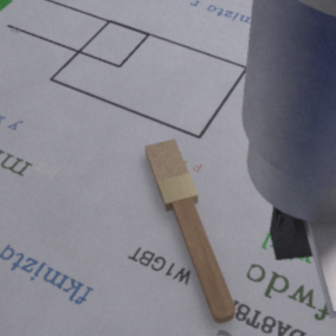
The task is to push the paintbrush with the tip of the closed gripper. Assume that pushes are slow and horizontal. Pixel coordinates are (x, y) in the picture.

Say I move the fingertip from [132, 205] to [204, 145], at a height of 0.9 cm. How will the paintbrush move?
It slides, and turns clockwise by about 30° (seen from above).
